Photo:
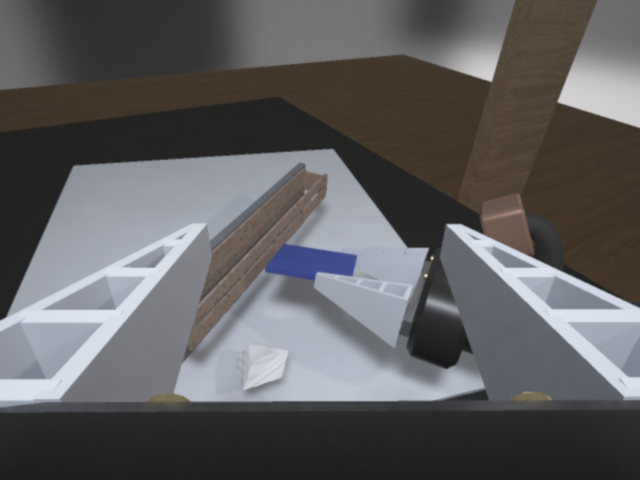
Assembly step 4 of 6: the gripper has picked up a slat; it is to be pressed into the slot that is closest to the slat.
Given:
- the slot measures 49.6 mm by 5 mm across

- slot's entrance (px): (260, 257)
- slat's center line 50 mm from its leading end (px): (339, 267)
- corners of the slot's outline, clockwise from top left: (275, 238), (275, 243), (243, 278), (242, 273)
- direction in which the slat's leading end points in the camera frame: [-0.98, -0.15, 0.14]
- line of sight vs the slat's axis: 76°
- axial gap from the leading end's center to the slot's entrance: 14.1 mm
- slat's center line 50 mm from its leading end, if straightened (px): (335, 276)
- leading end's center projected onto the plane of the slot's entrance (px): (258, 251)
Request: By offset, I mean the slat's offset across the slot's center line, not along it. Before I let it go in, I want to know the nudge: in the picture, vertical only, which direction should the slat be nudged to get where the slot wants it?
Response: Down
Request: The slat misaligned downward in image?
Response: No
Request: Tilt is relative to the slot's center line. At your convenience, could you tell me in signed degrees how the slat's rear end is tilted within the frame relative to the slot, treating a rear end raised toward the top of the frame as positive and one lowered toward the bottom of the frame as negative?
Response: +8°
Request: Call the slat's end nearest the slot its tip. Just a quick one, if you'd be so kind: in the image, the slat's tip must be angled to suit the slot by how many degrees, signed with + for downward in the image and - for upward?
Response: -8°
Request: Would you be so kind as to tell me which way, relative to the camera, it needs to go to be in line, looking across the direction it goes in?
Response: Away from the camera
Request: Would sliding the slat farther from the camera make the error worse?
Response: No
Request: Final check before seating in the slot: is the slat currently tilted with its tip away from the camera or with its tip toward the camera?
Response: It is tilted with its tip 8° toward the camera.
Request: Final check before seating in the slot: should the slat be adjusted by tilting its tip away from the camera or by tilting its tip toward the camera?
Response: It should be adjusted by tilting its tip 8° away from the camera.
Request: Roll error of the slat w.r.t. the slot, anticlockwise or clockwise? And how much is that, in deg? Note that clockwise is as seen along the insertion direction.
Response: clockwise, 15°
